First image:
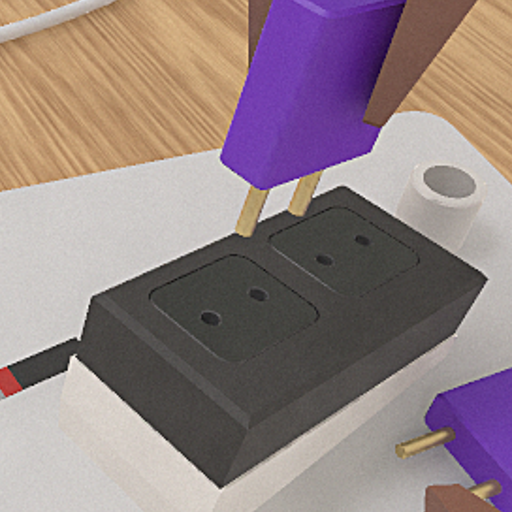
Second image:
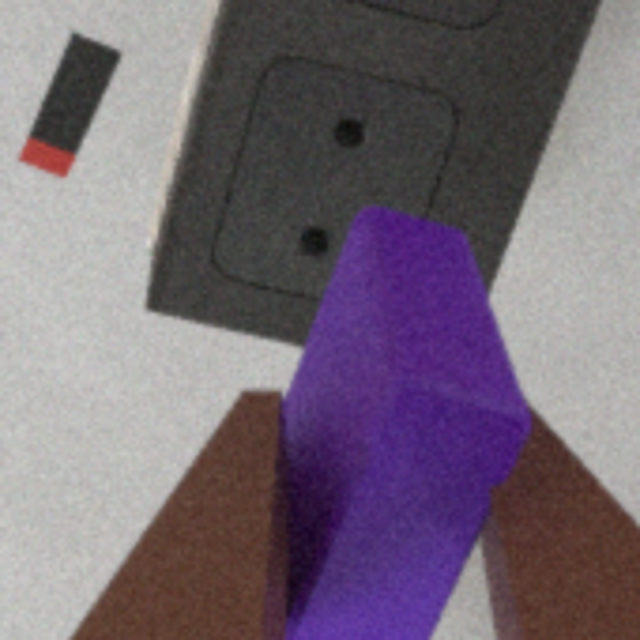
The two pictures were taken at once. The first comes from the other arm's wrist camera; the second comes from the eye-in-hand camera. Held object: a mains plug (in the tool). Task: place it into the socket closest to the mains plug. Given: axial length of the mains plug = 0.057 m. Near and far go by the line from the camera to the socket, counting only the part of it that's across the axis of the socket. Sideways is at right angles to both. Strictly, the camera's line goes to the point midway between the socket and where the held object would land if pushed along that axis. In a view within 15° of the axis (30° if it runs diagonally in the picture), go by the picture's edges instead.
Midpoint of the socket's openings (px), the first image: (234, 305)
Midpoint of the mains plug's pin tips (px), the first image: (270, 222)
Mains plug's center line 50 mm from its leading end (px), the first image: (350, 21)
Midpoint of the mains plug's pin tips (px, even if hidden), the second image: (350, 284)
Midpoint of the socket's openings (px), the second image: (332, 189)
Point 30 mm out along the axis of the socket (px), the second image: (346, 278)
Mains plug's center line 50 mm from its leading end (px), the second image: (387, 512)
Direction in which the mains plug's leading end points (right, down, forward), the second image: [0.02, -0.38, 0.92]
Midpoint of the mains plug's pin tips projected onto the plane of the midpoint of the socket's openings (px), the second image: (337, 201)
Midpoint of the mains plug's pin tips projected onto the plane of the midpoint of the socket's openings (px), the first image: (234, 310)
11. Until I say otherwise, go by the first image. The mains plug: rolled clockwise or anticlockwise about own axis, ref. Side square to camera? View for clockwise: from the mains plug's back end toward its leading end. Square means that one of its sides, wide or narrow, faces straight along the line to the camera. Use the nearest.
Clockwise
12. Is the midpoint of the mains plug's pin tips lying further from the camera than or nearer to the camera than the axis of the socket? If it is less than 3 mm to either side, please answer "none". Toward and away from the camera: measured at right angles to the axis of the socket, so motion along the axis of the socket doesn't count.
none
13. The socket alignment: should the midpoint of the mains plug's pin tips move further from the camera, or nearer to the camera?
Further
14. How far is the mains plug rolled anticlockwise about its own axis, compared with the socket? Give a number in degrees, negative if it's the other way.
-3
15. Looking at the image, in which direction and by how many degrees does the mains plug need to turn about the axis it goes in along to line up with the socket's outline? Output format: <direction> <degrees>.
counterclockwise 3
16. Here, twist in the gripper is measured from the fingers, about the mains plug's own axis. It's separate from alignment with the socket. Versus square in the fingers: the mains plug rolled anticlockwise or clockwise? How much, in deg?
Clockwise, 23°
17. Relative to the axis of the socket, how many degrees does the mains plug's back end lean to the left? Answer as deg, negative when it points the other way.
0
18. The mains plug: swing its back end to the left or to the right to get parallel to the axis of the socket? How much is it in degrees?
0°
